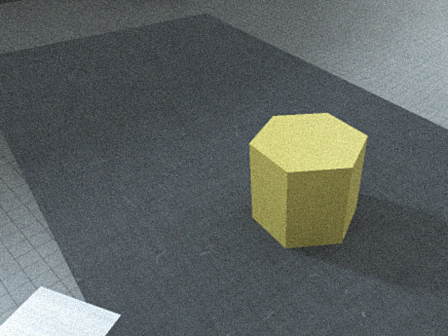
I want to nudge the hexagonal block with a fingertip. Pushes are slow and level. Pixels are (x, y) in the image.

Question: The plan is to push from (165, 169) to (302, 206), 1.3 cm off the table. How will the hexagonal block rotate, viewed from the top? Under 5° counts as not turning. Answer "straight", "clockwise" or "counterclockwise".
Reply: counterclockwise
